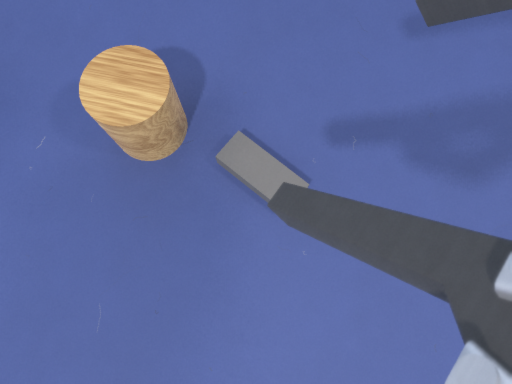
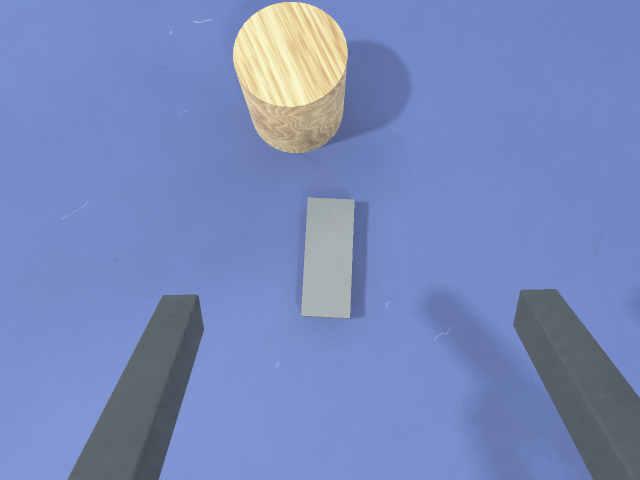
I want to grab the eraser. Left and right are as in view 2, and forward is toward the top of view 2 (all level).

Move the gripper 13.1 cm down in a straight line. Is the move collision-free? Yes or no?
No
